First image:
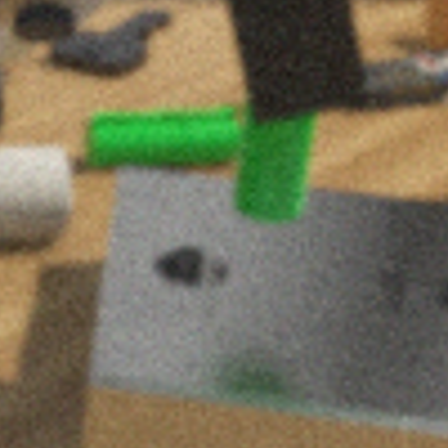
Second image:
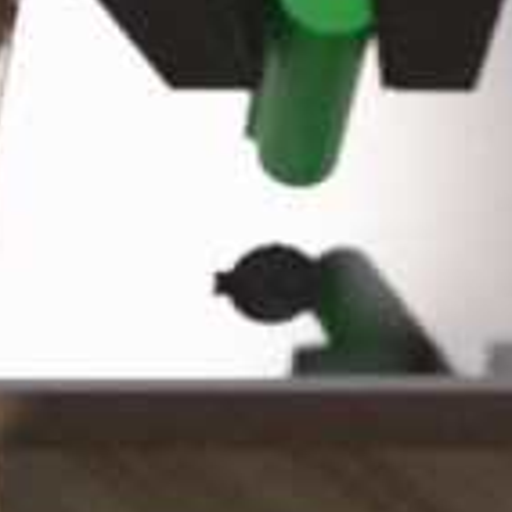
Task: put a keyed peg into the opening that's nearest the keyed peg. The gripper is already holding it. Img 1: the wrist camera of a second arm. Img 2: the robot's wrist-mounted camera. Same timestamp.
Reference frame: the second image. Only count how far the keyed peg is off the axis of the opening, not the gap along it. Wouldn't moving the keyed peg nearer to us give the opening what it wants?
Yes
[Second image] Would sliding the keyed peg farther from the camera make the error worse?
Yes
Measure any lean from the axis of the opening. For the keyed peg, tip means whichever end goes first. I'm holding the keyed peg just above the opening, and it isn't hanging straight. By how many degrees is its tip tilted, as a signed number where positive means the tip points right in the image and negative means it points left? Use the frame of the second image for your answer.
-10°
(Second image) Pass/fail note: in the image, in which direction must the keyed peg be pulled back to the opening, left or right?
Left
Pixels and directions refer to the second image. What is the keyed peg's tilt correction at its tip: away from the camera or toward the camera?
The tip needs 3° toward the camera.
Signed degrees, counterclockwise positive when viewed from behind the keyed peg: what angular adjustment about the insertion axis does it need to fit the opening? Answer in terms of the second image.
+21
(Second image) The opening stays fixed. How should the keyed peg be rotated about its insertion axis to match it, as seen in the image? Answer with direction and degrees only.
counterclockwise 21 degrees
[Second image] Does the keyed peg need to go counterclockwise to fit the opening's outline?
Yes
